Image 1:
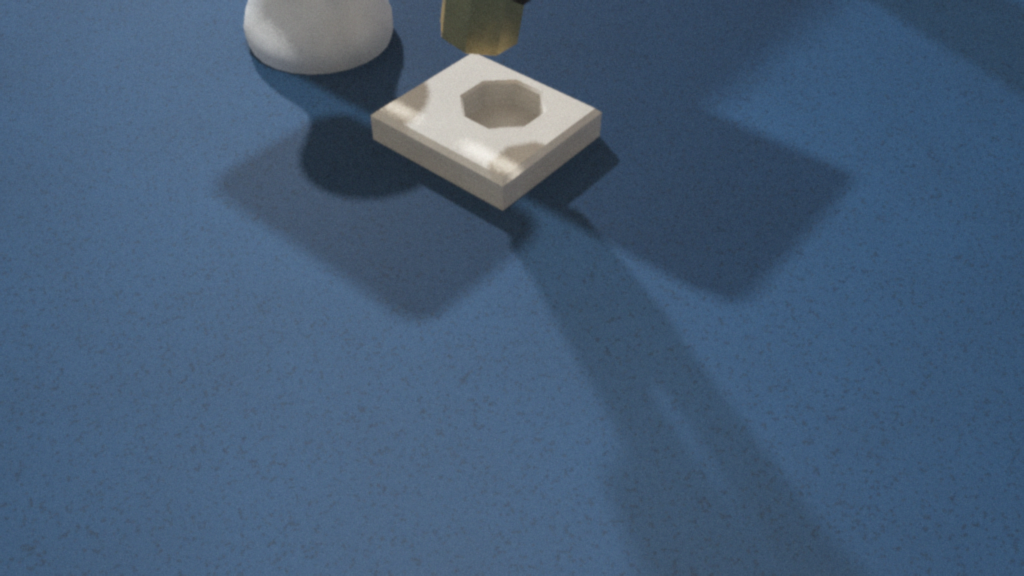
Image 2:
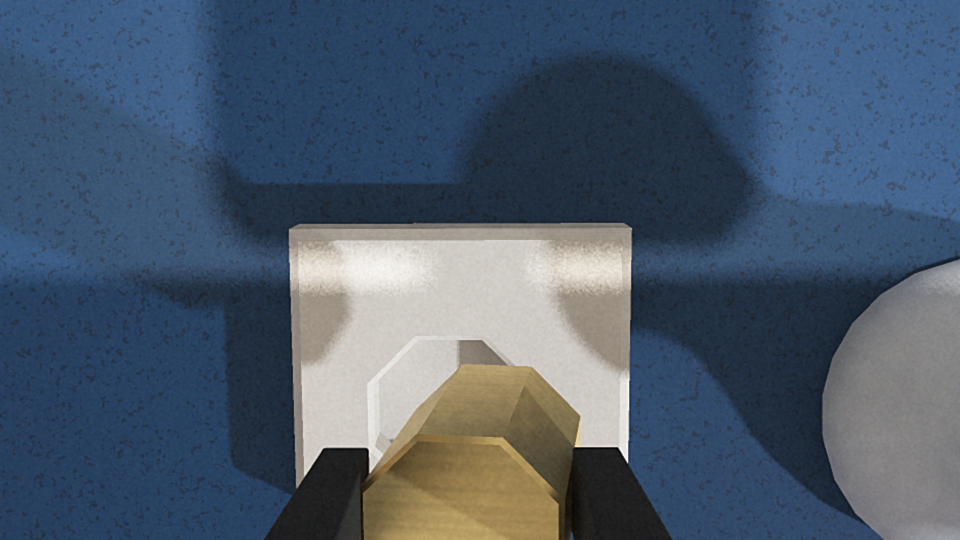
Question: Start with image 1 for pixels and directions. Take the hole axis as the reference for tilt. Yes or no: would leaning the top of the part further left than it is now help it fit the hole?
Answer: yes
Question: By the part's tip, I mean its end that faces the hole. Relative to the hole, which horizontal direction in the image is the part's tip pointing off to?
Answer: Left
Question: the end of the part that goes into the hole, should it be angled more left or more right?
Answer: right
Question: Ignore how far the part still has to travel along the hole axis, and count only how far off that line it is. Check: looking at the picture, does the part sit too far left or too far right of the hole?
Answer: Too far left
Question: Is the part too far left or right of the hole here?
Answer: left
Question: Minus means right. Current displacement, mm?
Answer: 8.3 mm
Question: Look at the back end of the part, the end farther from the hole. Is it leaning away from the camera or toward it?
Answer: Toward it
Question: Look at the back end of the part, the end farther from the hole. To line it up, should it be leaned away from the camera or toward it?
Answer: Away
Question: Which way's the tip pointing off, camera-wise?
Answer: Away from the camera.
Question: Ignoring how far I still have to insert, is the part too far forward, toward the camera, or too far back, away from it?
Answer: It's too far back.
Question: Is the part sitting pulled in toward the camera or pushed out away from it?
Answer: Pushed out away from the camera, 3.0 mm.
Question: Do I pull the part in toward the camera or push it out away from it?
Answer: Pull it in toward the camera, 3.0 mm.
